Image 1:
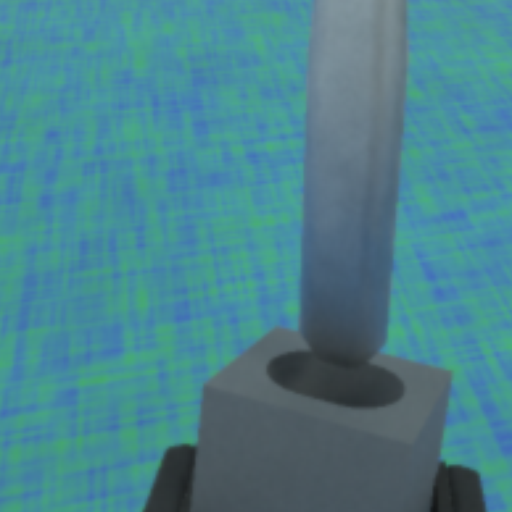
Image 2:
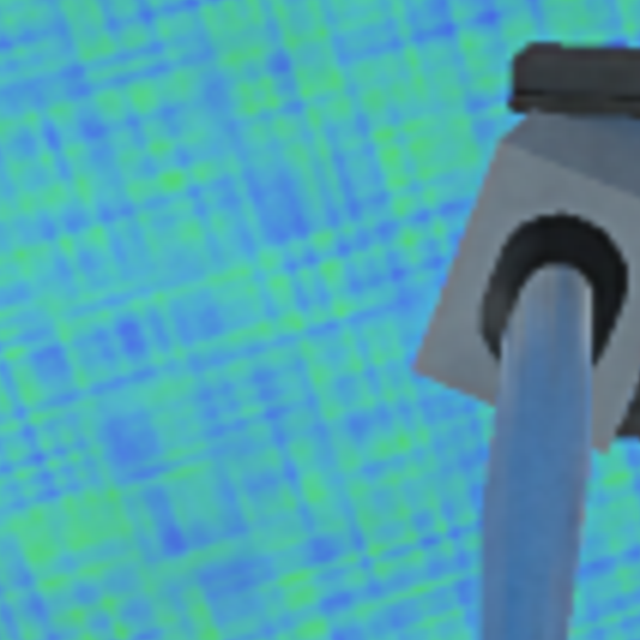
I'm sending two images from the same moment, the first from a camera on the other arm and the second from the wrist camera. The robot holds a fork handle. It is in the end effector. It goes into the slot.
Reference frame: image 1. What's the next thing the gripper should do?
Swing the fork handle's rear end 4° right and 11° to the far side, pivoting on its leading end. Turn it 2° counterclockwise, as seen from its rear end. Then push it straight in.

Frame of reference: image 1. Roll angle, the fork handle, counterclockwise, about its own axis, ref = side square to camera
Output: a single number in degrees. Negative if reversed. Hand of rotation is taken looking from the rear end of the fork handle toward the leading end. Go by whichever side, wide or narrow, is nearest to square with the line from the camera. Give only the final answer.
-21
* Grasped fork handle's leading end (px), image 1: [341, 356]
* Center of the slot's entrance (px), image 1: [335, 377]
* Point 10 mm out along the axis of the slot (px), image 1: [344, 312]
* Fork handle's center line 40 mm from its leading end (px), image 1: [355, 89]
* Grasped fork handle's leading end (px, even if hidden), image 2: [548, 305]
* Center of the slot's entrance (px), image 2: [553, 299]
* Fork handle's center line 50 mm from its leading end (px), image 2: [532, 535]
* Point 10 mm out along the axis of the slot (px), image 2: [534, 328]
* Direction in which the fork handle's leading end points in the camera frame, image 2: [-0.02, -0.27, 0.96]
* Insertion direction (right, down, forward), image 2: [0.16, -0.19, 0.97]
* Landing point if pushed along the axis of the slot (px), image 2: [554, 295]
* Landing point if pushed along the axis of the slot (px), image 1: [338, 378]

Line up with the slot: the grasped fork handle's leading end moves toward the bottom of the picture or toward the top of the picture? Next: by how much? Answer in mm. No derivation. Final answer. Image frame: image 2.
0 mm

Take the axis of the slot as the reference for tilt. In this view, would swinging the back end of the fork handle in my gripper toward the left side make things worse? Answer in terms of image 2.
No

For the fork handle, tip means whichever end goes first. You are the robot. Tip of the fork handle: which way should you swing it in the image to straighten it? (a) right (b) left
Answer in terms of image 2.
a
